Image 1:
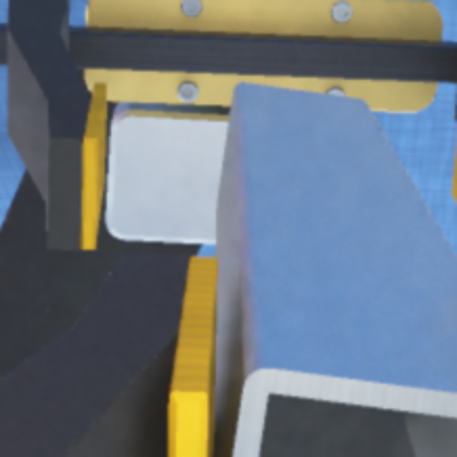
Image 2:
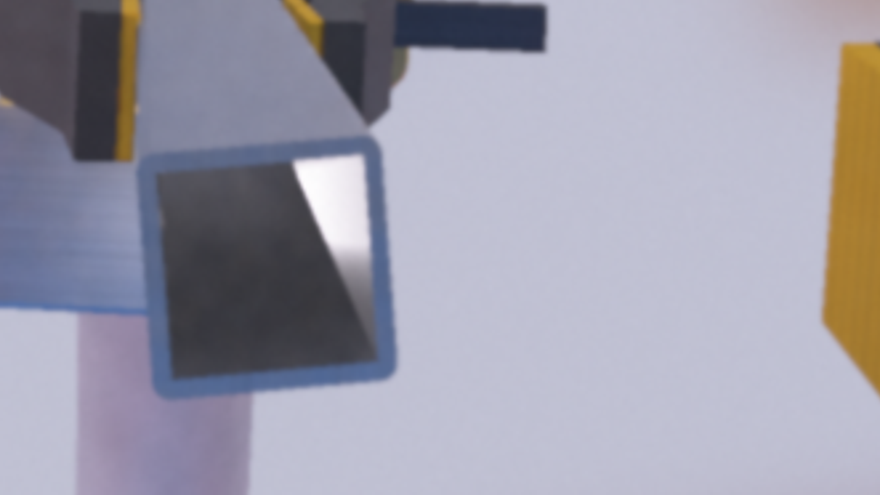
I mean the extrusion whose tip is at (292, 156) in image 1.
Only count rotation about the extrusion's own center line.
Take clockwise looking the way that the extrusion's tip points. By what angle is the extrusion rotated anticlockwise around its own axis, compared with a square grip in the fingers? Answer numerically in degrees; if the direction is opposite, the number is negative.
-7
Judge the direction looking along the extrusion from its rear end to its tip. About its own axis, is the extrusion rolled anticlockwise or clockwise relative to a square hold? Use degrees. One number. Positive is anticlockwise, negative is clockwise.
-7
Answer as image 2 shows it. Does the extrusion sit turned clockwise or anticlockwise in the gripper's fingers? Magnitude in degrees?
anticlockwise, 7°
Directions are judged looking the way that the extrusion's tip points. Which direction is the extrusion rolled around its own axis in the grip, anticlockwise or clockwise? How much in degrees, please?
clockwise, 7°
